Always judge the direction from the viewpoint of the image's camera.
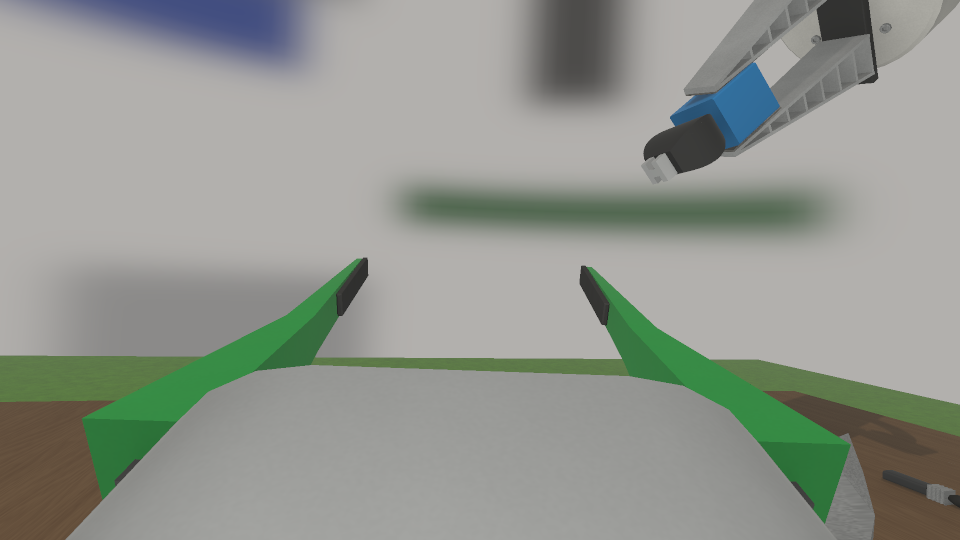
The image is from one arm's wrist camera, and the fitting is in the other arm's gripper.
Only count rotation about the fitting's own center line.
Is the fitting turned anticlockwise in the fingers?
Yes
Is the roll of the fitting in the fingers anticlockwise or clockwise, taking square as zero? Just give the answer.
Anticlockwise
